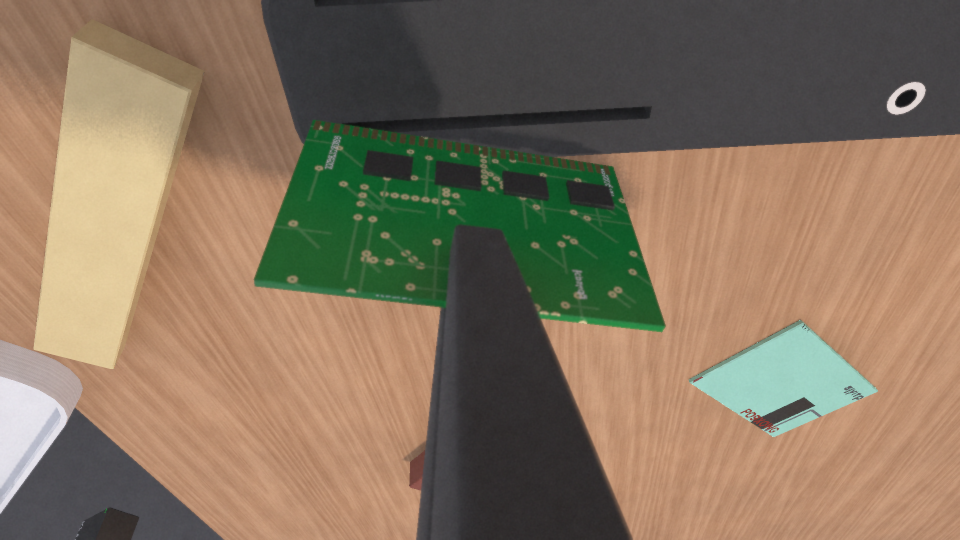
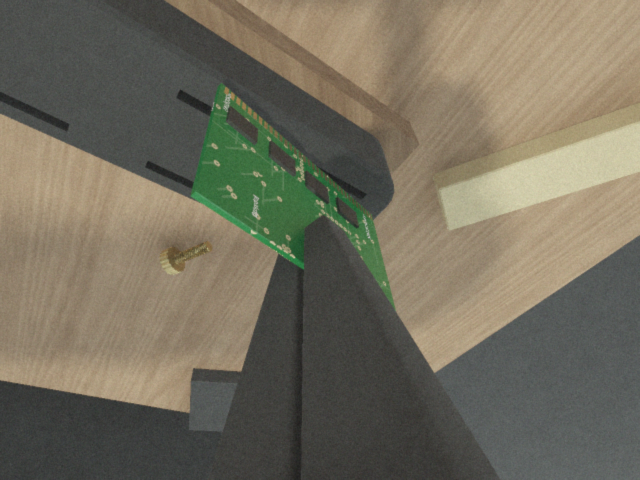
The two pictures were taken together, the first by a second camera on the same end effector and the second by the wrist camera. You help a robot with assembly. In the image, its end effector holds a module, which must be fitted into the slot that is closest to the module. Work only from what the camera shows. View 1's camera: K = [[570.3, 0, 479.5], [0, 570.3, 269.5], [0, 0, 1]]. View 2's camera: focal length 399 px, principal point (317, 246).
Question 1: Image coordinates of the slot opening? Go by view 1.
(497, 120)
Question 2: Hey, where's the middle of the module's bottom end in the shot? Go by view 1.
(468, 146)
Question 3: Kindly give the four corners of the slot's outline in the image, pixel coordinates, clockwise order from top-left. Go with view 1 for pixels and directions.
(341, 123), (651, 106), (649, 118), (344, 135)
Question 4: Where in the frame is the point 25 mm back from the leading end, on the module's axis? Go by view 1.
(469, 217)
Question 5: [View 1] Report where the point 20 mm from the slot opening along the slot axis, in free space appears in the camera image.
(504, 172)
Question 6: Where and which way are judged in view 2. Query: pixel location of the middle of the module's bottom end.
(305, 159)
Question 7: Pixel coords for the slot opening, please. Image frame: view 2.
(281, 151)
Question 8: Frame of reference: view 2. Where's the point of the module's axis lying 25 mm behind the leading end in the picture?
(310, 210)
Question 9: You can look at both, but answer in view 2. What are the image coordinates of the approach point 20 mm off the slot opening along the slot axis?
(280, 188)
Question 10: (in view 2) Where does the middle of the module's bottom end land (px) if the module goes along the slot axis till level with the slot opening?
(305, 152)
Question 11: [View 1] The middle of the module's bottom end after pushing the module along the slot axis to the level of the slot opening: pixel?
(467, 136)
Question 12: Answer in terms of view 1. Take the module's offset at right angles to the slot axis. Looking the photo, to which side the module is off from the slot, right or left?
Left
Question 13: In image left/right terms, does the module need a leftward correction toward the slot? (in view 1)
No
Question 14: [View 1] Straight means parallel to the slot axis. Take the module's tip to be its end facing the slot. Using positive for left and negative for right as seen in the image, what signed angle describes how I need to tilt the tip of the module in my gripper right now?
2°
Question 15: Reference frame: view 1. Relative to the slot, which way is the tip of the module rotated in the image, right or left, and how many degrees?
Right, 2 degrees
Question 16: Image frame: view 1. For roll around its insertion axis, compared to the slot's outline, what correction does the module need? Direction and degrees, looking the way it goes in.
Counterclockwise 13°
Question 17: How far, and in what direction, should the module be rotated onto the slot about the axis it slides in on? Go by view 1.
13 degrees counterclockwise
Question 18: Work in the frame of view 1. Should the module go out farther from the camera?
No
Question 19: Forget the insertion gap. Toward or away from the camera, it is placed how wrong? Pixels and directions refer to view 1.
Too far away from the camera
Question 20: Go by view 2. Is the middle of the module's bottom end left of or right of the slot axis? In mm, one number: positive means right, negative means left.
7.7
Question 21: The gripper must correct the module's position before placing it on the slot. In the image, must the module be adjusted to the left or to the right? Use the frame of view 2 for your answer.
To the left
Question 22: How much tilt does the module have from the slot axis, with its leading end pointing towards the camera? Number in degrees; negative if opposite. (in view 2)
1
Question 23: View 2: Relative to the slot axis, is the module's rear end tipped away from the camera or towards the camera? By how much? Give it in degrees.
Away, 1°
